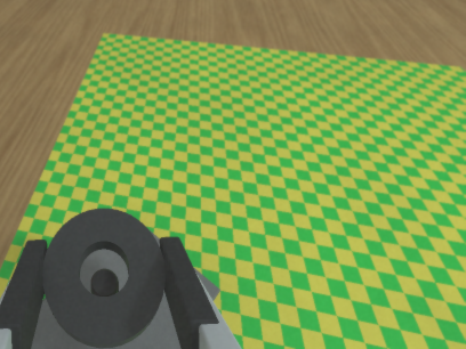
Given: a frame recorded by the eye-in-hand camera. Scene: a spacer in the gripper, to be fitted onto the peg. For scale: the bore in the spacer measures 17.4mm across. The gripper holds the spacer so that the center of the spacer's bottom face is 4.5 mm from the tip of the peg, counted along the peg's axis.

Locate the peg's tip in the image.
x=104, y=282
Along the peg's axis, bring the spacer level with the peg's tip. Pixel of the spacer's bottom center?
x=104, y=280
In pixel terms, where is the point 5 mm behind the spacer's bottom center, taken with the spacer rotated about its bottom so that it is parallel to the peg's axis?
x=103, y=268
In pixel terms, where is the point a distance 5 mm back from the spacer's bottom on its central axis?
x=103, y=270
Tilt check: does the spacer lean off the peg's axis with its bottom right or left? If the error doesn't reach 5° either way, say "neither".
neither
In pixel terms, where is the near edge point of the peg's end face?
x=104, y=295
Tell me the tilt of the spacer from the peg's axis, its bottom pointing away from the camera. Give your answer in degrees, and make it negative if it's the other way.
9
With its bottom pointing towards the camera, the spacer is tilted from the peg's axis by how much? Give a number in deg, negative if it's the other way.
-9
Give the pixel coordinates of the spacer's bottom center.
x=104, y=274
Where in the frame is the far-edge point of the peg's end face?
x=104, y=269
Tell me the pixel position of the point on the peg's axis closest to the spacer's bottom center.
x=104, y=276
